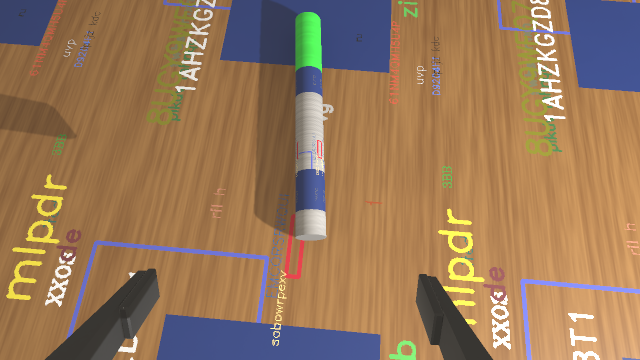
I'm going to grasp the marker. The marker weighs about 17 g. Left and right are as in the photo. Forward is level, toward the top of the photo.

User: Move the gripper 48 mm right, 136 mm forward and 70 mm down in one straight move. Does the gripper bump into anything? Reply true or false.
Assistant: true

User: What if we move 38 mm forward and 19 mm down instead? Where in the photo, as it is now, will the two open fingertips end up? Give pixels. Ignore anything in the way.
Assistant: [190, 187] and [397, 191]

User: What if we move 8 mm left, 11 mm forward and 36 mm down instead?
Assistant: [177, 262] and [375, 266]

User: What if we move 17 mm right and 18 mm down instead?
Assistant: [226, 287] and [453, 291]
